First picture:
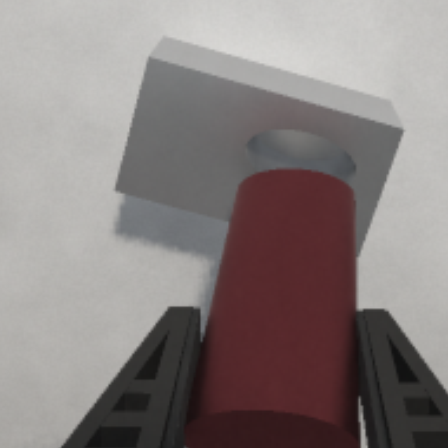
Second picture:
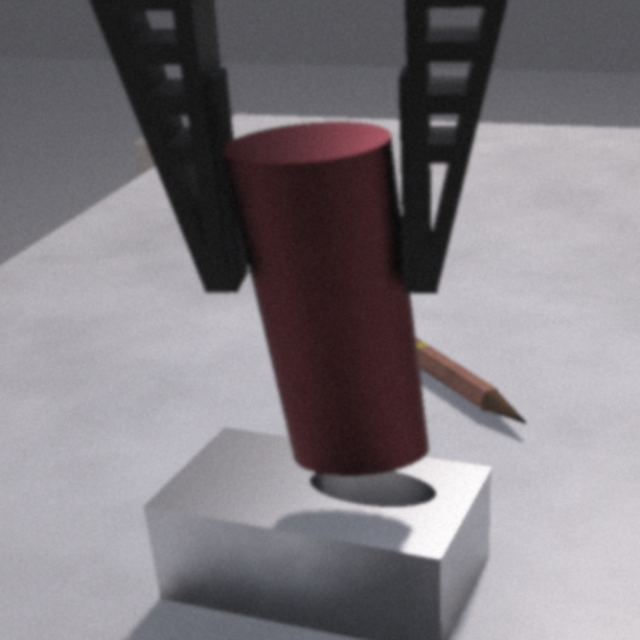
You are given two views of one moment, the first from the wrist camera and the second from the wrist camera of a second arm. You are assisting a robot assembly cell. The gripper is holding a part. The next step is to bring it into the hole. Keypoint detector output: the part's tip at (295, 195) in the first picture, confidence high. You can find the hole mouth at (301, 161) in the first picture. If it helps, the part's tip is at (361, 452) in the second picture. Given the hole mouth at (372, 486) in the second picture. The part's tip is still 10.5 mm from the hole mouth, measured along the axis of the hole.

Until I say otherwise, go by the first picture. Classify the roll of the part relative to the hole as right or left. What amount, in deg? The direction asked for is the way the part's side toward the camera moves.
left, 15.7°
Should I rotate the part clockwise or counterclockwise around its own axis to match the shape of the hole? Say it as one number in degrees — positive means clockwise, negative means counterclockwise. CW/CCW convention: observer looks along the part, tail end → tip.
15.7
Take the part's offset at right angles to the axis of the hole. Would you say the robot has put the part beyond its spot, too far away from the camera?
Yes
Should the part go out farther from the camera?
No
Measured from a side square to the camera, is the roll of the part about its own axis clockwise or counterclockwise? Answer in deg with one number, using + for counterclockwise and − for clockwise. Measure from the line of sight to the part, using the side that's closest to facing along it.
4.1
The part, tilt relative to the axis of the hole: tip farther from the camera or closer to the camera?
closer
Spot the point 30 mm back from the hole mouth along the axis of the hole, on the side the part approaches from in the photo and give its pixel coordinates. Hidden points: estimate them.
(304, 216)
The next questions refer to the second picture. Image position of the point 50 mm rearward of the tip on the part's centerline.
(320, 225)
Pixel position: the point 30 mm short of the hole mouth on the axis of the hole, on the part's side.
(366, 353)
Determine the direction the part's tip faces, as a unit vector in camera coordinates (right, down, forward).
[0.10, 0.72, 0.69]
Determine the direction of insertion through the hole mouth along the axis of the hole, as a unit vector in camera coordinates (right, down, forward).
[0.01, 0.84, 0.54]
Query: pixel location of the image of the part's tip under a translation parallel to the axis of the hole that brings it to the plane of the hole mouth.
(363, 497)
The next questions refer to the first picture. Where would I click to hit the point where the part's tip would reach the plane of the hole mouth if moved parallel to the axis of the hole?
(294, 177)
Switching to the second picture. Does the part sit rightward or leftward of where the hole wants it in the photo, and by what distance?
Leftward, 1.9 mm
